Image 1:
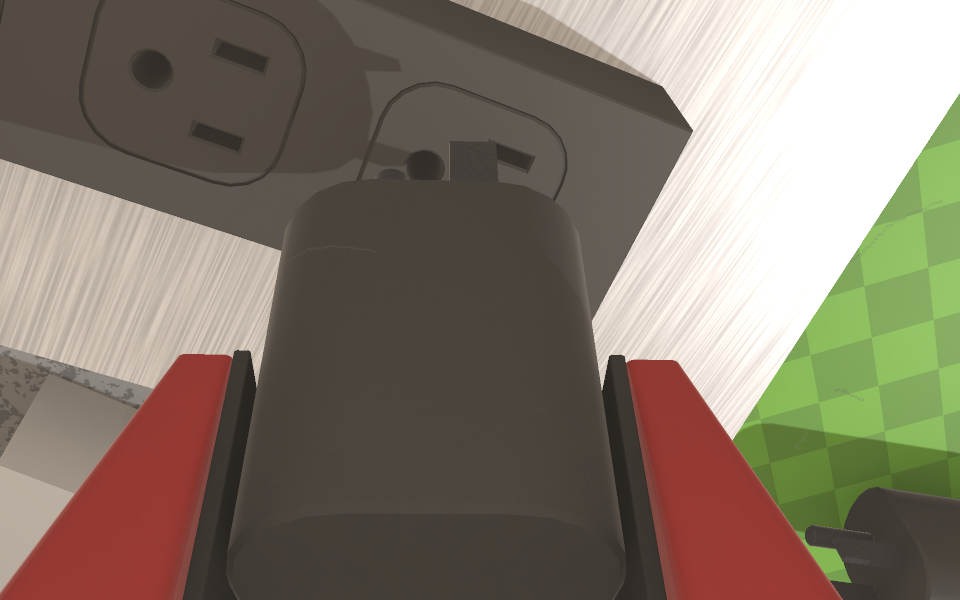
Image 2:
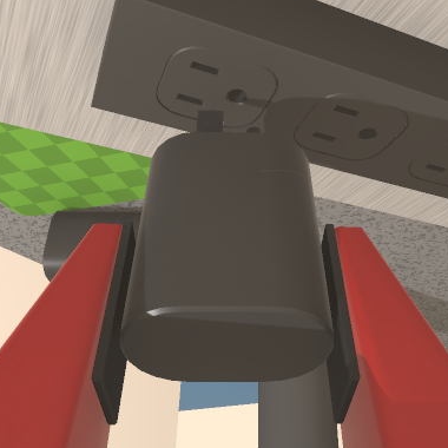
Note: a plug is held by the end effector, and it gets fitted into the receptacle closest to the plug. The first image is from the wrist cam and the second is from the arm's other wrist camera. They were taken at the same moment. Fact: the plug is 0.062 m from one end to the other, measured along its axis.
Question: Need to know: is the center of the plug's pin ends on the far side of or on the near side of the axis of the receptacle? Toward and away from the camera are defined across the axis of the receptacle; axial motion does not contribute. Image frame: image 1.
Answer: near side
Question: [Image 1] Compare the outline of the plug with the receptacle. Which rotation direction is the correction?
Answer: Clockwise
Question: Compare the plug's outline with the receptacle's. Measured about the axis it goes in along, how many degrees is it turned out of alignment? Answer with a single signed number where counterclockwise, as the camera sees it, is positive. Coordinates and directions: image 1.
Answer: +20 degrees
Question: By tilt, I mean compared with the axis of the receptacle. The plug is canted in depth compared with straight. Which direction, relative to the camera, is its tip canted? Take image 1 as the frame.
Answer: Toward the camera
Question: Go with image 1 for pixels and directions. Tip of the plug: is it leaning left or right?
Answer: Right.
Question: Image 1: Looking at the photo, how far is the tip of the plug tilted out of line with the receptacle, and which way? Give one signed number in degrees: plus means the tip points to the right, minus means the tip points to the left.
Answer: 2°
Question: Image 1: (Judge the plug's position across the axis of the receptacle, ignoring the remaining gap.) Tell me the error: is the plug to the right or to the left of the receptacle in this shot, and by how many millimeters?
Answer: To the left, 3.8 millimeters
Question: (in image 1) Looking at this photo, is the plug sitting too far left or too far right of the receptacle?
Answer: It's sitting too far left.
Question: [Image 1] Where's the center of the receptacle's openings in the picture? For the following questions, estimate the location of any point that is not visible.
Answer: (460, 181)
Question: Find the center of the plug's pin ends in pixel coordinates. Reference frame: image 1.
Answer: (433, 181)
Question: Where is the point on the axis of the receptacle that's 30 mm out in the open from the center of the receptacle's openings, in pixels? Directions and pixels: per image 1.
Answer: (469, 275)
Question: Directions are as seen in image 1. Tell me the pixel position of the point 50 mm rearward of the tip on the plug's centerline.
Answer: (429, 476)
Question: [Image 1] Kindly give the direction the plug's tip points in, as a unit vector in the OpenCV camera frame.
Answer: [-0.02, -0.70, 0.72]
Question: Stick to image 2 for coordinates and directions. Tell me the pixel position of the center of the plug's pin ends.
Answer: (231, 132)
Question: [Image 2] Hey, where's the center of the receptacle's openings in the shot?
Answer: (216, 91)
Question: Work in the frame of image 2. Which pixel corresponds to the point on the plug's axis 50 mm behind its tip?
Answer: (228, 291)
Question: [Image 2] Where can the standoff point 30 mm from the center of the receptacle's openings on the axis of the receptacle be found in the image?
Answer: (210, 188)
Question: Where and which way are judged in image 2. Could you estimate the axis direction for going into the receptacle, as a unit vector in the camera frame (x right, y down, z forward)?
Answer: [0.01, -0.86, 0.52]
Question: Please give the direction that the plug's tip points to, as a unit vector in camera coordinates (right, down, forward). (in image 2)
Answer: [-0.02, -0.70, 0.72]
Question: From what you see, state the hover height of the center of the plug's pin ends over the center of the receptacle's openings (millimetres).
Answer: 10.1 mm
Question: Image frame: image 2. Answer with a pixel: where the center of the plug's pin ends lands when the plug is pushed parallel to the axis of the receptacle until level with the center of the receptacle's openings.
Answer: (232, 102)
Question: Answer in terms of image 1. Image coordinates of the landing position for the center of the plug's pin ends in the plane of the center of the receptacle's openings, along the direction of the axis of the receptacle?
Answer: (433, 154)
